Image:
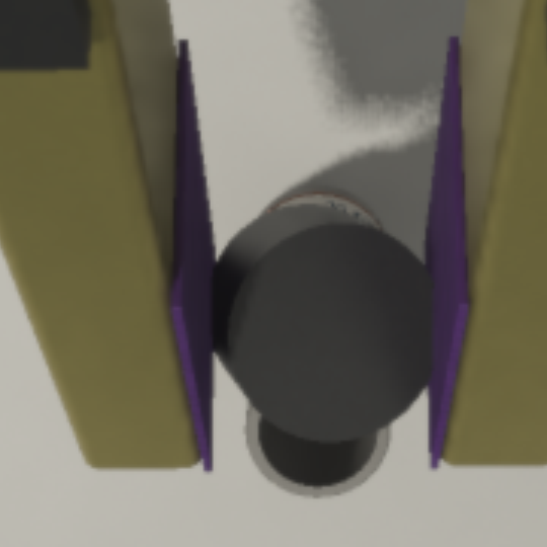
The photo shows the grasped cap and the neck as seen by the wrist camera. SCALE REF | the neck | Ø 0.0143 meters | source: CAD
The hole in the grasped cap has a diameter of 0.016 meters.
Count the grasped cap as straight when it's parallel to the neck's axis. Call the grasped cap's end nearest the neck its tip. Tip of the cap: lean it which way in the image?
Right
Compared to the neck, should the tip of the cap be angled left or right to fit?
Right.
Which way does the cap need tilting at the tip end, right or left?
Right
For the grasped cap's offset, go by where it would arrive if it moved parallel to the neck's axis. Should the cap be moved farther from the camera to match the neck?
Yes
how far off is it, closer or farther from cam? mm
closer, 14.2 mm
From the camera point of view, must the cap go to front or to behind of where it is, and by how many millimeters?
To behind, 14.2 mm
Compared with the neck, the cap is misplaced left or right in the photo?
Left
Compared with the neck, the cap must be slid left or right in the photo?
Right
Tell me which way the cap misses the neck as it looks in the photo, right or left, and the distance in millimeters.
Left, 1.3 millimeters
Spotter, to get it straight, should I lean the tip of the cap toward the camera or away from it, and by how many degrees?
Toward the camera, 7.2°
